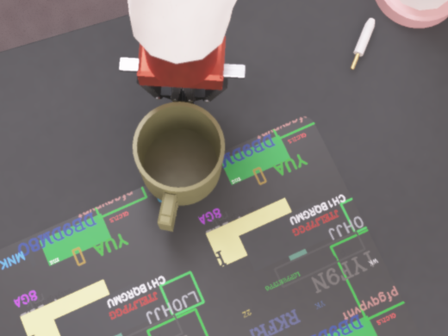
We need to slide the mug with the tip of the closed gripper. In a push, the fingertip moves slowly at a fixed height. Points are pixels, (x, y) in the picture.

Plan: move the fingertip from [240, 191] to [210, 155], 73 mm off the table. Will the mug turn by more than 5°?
Yes.
